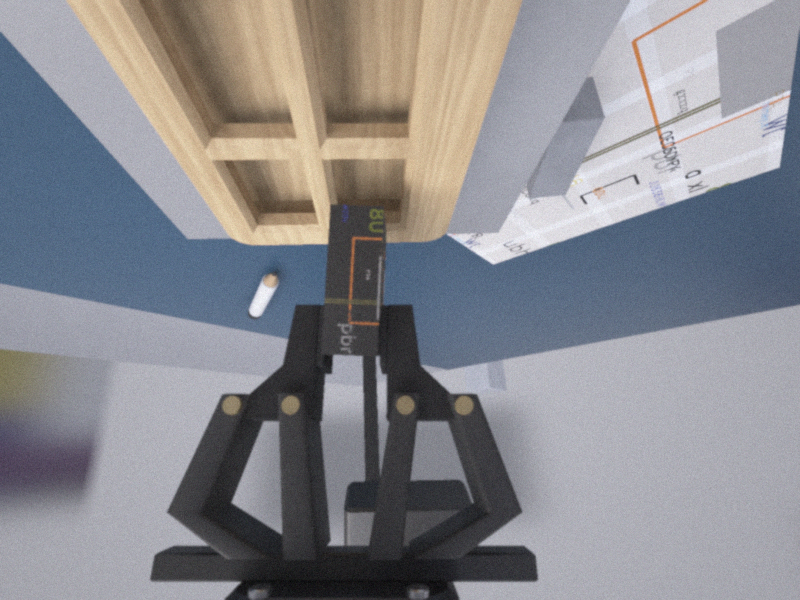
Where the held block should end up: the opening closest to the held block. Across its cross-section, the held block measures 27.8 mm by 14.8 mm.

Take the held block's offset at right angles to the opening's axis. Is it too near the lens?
No
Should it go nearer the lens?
Yes
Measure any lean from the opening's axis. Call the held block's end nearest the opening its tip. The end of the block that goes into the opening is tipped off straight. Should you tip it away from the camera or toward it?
away
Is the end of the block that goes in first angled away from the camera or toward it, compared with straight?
toward
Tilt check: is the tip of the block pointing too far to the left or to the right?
right
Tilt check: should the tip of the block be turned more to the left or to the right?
left
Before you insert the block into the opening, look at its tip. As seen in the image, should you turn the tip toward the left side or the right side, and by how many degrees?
The left side, 4 degrees
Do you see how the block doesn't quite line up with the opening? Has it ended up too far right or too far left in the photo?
It's ended up too far left.
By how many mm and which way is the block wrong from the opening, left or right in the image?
2.7 mm left
